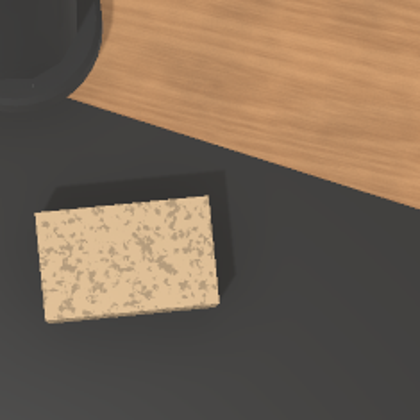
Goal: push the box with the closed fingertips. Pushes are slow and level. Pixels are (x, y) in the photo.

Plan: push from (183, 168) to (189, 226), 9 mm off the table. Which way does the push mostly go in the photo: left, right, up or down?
down

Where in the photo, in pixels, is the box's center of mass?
(126, 260)

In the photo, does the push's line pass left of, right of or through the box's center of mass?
Right of it

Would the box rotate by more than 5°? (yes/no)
yes
